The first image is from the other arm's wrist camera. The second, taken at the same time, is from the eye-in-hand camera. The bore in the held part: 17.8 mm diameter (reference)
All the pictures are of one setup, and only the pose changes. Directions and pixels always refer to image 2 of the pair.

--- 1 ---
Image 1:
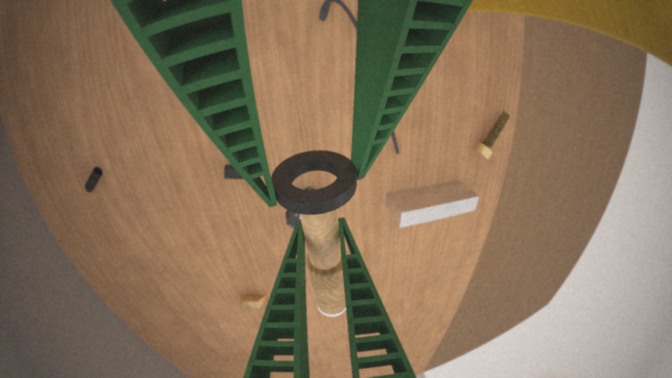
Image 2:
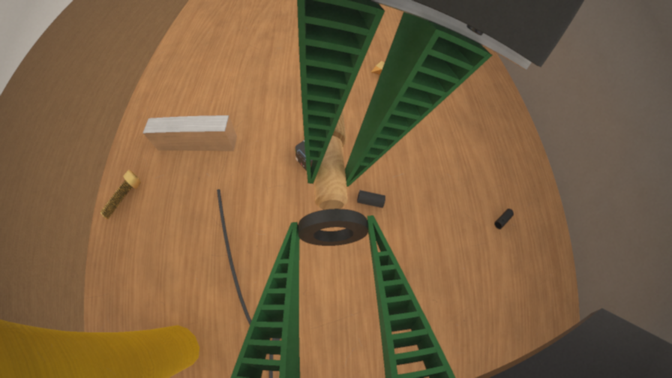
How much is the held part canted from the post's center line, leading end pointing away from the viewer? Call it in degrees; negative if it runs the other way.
0.0
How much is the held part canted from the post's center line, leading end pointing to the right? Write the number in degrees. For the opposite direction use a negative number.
0.0
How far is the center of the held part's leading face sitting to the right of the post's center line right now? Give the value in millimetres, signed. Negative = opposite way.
0.0
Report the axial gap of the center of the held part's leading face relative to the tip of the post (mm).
9.0 mm

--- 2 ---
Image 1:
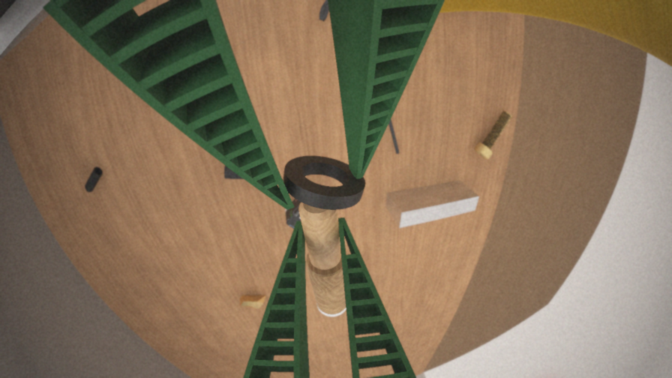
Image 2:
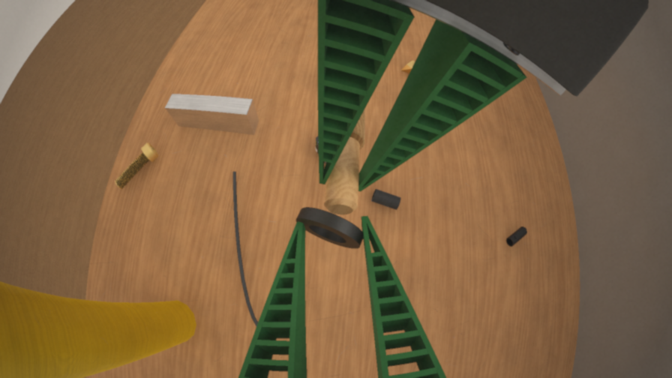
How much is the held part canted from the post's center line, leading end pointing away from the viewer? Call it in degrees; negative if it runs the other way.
-5.3
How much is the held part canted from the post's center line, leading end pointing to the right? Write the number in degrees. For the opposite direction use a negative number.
17.6
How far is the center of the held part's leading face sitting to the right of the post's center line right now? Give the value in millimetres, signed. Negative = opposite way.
-3.2
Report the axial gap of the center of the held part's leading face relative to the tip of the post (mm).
6.2 mm
